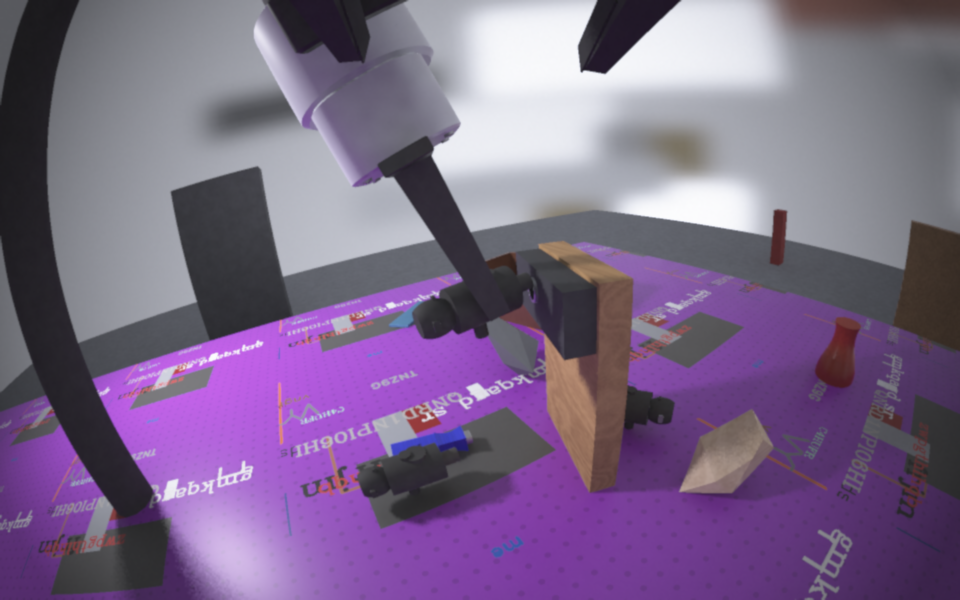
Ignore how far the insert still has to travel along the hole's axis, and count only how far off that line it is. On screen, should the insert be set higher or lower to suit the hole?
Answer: lower

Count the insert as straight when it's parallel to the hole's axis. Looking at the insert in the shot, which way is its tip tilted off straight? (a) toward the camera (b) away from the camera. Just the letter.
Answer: b

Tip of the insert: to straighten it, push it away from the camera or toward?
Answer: Toward

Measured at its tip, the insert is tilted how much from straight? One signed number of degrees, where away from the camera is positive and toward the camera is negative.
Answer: +15.5°

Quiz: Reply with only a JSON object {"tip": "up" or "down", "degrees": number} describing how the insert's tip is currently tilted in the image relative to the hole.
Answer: {"tip": "up", "degrees": 12.1}

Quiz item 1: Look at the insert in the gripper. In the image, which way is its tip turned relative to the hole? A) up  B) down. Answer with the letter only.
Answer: A
